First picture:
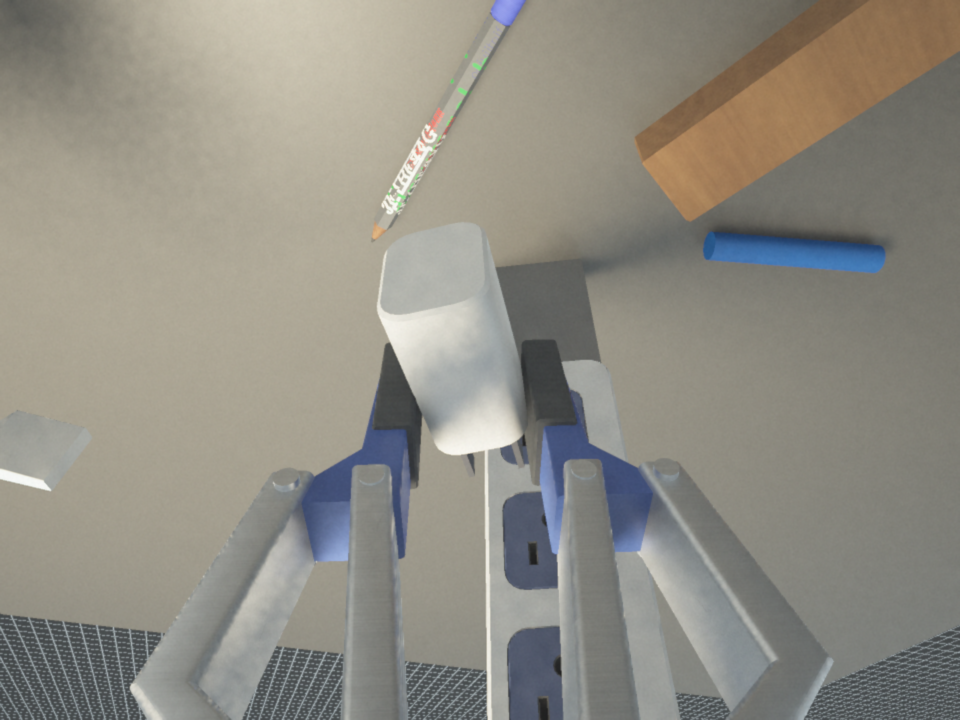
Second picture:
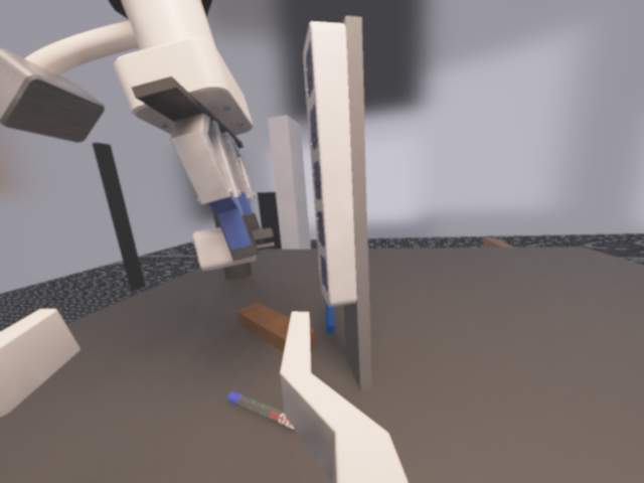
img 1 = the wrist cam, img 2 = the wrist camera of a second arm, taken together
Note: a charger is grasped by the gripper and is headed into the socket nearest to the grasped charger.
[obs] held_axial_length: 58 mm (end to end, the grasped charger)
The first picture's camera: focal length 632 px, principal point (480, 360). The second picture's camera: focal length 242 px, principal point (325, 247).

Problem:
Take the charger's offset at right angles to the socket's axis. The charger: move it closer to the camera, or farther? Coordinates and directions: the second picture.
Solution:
Farther

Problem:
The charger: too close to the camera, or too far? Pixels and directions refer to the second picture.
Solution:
Too close

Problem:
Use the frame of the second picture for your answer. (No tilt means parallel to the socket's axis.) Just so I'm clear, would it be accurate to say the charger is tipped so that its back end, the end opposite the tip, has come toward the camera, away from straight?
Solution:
Yes

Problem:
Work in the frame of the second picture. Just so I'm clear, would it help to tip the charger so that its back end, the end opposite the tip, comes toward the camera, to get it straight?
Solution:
No

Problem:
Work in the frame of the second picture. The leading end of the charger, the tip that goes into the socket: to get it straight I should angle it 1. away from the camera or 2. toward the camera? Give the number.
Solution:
2

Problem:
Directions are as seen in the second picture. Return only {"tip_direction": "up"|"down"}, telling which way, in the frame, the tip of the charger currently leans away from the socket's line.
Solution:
{"tip_direction": "up"}

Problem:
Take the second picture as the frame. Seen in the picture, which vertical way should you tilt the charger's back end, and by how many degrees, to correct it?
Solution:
Up, 5°

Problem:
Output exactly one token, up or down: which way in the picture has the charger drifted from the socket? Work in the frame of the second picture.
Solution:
down

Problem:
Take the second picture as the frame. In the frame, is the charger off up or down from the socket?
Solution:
down
